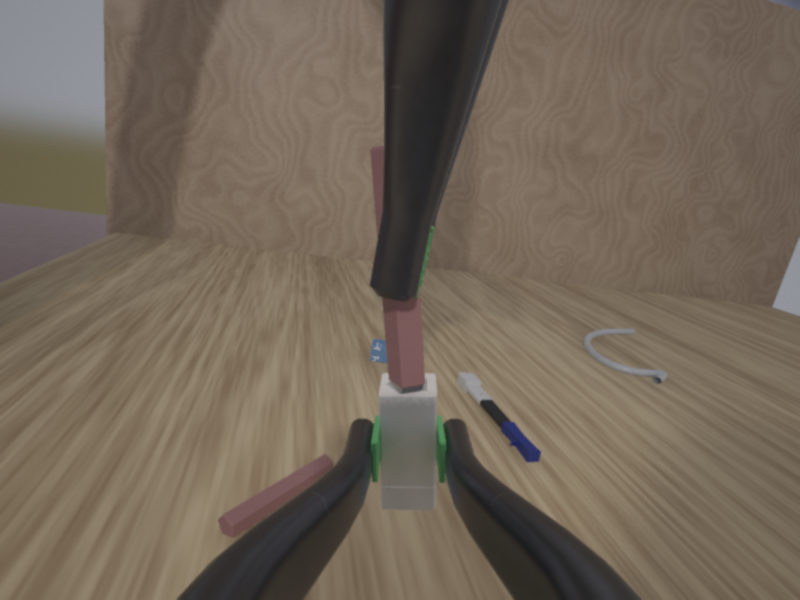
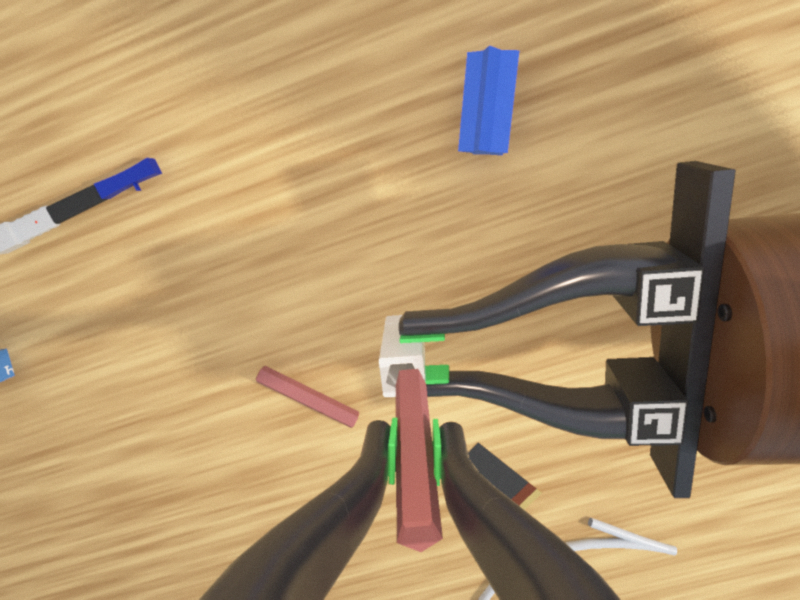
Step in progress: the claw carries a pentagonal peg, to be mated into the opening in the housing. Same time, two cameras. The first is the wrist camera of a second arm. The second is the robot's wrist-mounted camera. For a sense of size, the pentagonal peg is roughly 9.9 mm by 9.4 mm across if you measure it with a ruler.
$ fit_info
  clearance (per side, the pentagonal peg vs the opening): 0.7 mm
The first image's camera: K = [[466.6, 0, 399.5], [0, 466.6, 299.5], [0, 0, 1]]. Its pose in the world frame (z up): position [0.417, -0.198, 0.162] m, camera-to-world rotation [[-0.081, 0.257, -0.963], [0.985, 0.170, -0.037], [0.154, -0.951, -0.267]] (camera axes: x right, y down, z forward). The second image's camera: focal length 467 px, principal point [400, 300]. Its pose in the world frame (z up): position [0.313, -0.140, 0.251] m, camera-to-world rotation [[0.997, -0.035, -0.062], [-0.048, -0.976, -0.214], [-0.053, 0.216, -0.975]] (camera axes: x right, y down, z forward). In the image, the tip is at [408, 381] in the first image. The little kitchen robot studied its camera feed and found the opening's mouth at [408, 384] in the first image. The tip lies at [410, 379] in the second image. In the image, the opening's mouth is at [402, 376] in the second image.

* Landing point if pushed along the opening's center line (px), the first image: [408, 388]
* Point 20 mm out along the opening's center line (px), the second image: [400, 413]
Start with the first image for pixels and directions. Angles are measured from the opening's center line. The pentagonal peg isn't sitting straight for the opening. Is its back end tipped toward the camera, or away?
Toward
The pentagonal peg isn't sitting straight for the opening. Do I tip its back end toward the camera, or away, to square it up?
Away
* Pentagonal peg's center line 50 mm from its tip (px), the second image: [417, 507]
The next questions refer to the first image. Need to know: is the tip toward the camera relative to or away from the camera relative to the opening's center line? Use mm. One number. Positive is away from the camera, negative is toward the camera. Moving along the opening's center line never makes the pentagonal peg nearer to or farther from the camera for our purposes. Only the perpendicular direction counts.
-2
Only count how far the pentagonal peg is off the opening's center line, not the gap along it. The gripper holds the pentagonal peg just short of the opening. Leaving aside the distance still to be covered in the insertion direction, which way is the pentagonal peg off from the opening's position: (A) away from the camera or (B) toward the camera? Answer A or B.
B
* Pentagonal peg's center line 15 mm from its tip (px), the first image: [405, 326]
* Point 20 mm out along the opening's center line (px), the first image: [408, 311]
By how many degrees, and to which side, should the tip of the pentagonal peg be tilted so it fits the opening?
3° to the left
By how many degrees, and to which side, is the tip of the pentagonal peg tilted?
3° to the right
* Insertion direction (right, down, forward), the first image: [0.01, 0.96, 0.26]
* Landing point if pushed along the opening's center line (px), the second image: [410, 375]
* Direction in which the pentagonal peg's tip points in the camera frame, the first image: [0.06, 0.95, 0.31]
